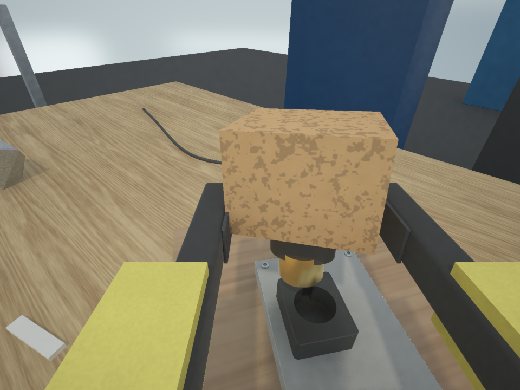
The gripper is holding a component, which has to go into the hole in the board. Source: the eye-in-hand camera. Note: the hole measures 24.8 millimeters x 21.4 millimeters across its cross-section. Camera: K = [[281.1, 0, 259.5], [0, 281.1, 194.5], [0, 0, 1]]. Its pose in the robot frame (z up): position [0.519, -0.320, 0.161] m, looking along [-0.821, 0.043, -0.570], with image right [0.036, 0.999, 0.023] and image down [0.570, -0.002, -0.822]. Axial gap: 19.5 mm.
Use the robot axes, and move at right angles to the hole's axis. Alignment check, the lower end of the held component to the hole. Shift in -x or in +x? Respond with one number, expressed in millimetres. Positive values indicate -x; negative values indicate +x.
-4
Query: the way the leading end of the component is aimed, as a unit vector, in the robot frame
[0.16, 0.03, -0.99]
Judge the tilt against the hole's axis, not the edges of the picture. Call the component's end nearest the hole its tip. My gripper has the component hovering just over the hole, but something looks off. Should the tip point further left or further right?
Further left.
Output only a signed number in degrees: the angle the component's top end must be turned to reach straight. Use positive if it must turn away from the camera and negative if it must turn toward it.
-8
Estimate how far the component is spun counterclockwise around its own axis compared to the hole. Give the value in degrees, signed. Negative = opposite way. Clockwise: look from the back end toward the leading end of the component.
-27
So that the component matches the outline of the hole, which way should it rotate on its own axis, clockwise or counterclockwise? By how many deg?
counterclockwise, 27 degrees
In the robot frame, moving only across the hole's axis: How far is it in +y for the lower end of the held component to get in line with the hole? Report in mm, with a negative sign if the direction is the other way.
9
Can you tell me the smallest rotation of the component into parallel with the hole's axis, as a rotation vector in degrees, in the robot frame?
[-2, 9, 0]
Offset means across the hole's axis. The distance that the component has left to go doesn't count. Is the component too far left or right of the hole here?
left
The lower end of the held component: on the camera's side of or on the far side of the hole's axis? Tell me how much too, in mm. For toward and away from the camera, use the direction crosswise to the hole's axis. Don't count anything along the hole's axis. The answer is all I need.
far side, 1 mm
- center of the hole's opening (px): (315, 303)
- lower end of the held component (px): (300, 272)
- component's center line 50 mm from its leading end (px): (306, 175)
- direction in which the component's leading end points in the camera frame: [0.01, 0.90, 0.43]
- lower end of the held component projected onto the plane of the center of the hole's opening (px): (296, 297)
